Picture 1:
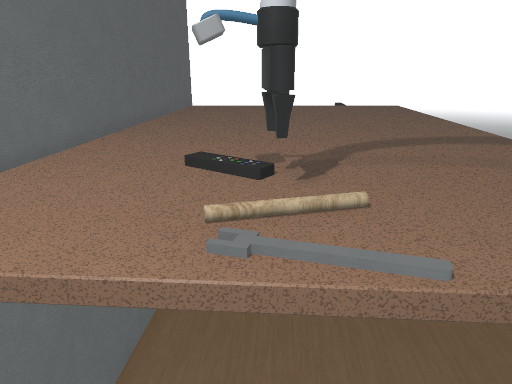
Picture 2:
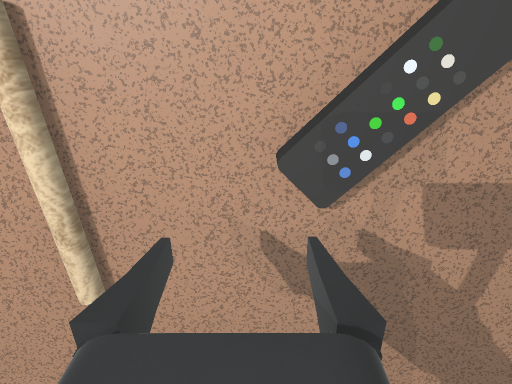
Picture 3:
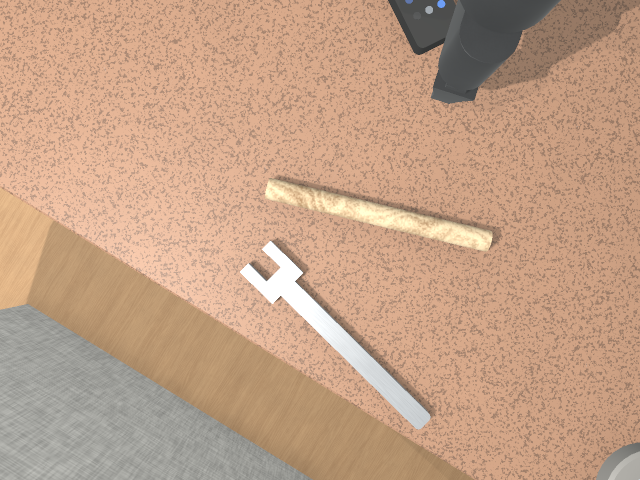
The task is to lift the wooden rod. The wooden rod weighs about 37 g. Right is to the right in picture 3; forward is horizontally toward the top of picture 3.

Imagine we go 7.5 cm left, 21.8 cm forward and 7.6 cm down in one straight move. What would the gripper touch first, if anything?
The remote
